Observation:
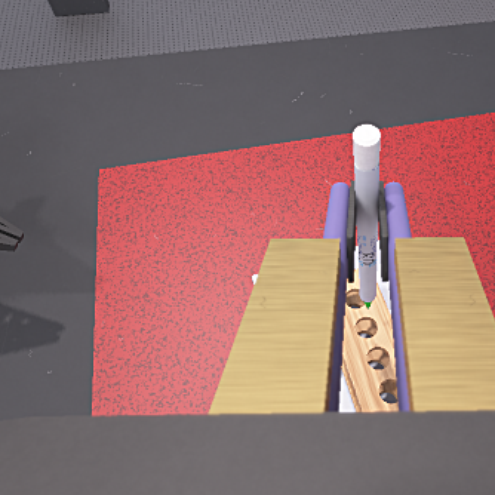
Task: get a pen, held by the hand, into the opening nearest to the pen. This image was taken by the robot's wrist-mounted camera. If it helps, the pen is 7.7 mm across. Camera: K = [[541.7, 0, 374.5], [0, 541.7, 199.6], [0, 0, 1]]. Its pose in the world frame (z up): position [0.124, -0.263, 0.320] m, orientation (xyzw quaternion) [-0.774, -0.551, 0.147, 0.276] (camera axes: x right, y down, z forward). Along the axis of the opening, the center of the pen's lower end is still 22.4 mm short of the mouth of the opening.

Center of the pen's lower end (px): (368, 308)
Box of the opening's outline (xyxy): [355, 316, 377, 338]
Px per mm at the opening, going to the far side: 1.8
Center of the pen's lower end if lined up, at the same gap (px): (369, 309)
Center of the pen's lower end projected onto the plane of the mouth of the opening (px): (365, 326)
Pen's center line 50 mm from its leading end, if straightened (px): (375, 257)
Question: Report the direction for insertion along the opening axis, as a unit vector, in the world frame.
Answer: [0.00, 0.00, -1.00]
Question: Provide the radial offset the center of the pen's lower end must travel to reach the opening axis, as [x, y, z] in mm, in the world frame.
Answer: [0.5, 0.6, 0.0]
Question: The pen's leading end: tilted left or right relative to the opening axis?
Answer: Right
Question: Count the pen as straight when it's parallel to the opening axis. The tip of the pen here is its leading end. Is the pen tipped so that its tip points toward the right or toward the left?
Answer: Its tip points toward the right.
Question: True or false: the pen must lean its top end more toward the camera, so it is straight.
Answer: False
